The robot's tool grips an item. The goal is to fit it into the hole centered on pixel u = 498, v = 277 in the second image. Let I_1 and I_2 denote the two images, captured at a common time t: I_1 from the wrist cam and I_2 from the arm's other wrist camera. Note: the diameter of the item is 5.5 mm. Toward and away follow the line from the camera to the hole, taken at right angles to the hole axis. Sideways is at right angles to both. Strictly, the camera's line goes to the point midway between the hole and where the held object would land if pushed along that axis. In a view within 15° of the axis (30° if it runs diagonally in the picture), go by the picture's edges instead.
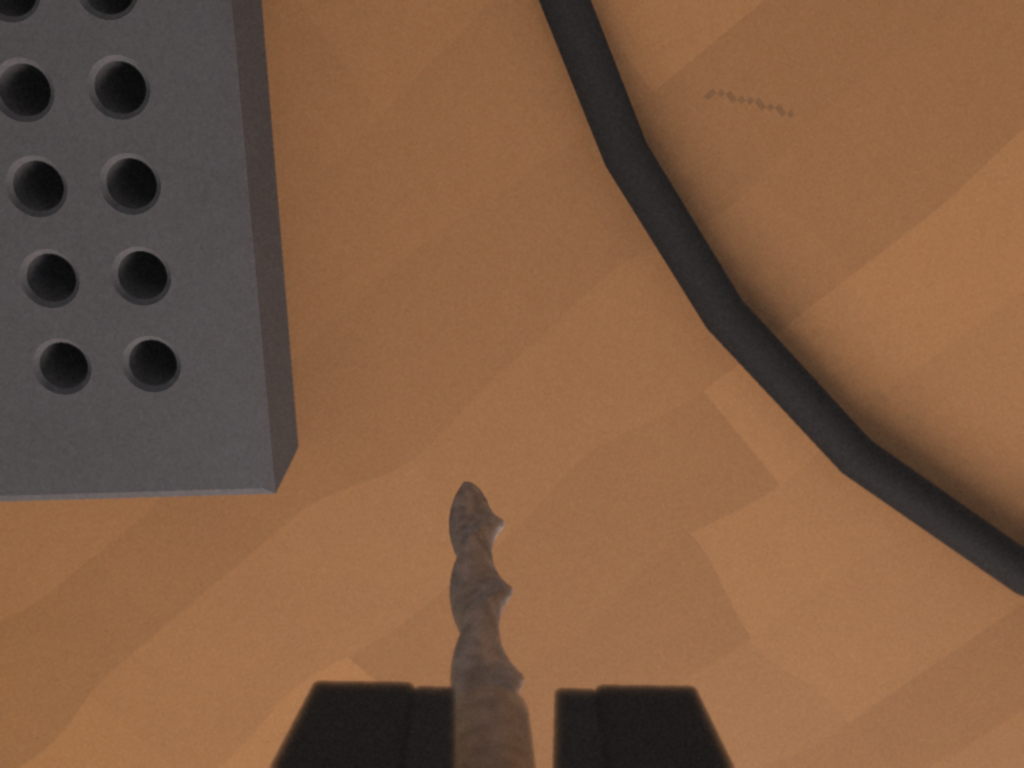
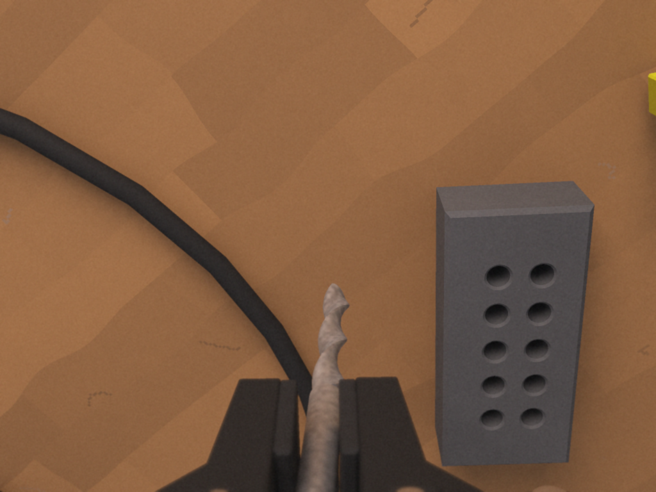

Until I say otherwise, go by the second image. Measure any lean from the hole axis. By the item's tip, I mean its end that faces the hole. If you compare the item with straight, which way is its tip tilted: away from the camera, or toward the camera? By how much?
Away from the camera, 2 degrees
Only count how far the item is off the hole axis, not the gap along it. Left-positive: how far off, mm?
36 mm
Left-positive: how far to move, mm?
-36 mm
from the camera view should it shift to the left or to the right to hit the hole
to the right
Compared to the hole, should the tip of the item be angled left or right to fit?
Left.
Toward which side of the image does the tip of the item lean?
Right
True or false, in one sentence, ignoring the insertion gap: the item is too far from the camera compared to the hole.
False, it is not too far from the camera.
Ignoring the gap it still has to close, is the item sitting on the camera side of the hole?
Yes
